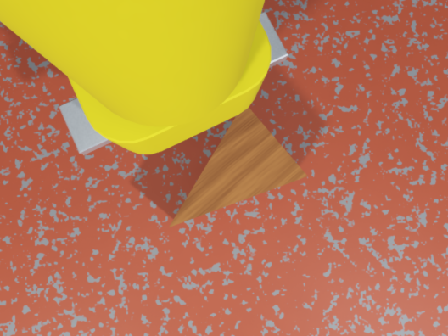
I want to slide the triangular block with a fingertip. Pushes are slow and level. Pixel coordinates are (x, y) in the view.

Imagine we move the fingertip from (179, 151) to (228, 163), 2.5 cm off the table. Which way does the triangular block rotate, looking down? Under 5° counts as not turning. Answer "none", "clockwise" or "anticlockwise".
none
